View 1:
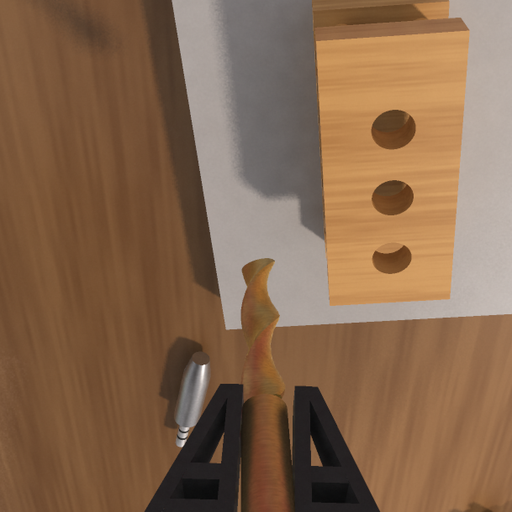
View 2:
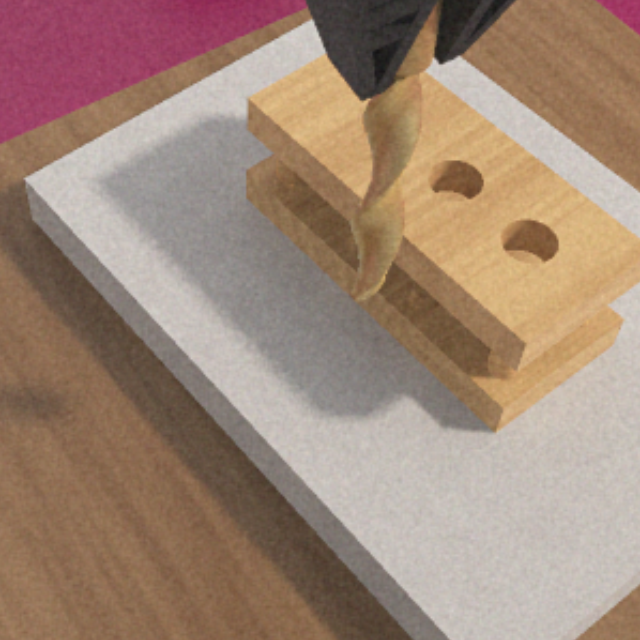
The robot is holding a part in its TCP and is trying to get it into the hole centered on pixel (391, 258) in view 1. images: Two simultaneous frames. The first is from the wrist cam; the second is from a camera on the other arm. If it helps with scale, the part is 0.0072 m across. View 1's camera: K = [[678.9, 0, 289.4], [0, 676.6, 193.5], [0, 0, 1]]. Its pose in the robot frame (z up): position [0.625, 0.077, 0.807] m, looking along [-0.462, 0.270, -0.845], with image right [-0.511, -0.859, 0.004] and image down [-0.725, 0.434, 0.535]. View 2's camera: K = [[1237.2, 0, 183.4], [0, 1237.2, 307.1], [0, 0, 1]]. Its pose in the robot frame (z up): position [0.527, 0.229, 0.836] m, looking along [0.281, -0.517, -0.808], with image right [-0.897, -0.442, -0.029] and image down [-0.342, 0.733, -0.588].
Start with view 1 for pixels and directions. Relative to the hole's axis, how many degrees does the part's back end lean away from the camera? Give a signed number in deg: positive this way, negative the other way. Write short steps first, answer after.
If it were straight, the part would be seen about 38° from end-on
It's seen about 35° from end-on
Its back end leans 38 - 35 = 3° toward the camera, so its leading end points away from the camera
Final answer: -3
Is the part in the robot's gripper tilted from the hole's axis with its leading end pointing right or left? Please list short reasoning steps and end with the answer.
Leading end at (258, 266)
50 mm back along its center line: (266, 468)
If it were straight, that would be at (246, 484)
The difference has a component of 23.1 px right
At about 7.05 px/mm, that's 23.1 / 7.05 = 3.3 mm
Its back end leans asin(3.3 / 50) = 4° that way, so its leading end points left
Final answer: left
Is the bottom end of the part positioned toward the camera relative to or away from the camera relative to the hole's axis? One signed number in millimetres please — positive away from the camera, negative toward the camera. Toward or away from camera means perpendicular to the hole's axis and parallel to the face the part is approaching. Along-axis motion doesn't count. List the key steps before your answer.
View 1: leading end at (258, 266), hole at (391, 258)
View 2: leading end at (368, 285), hole at (529, 241)
Let g be the gap along the axis, d the offset away from view 1's camera, and s the offset to the right in view 1
s ≈ -28.0 mm
In view 1 it looks -3.7 mm out along the axis: 0.62 g + 0.77 d + 0.12 s = -3.7
In view 2 it looks -11.8 mm out along the axis: 0.66 g - 0.37 d + 0.66 s = -11.8
Solving: g = 6.8 mm, d = -5.9 mm
Final answer: -5.9
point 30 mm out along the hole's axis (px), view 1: (413, 361)
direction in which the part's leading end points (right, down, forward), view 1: [-0.06, -0.48, 0.88]
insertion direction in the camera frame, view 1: [0.00, -0.54, 0.84]
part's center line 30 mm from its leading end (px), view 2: (392, 118)
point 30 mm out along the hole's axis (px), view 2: (575, 95)
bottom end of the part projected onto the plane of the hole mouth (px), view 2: (364, 313)
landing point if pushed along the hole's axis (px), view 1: (259, 246)
